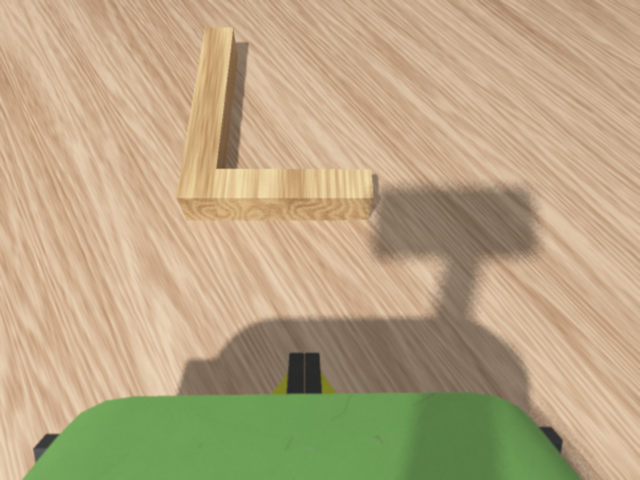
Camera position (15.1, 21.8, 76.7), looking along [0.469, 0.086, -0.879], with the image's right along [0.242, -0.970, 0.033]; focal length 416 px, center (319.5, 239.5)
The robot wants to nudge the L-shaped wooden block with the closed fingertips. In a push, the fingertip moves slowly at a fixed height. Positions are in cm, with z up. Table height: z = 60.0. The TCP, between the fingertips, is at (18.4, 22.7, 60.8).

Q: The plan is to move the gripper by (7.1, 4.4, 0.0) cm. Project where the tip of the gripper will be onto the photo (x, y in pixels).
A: (252, 186)

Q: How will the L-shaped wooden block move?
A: It slides along with almost no turn.

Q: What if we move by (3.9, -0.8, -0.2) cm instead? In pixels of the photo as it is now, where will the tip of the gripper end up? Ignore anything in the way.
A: (346, 275)

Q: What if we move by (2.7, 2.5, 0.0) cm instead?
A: (263, 281)
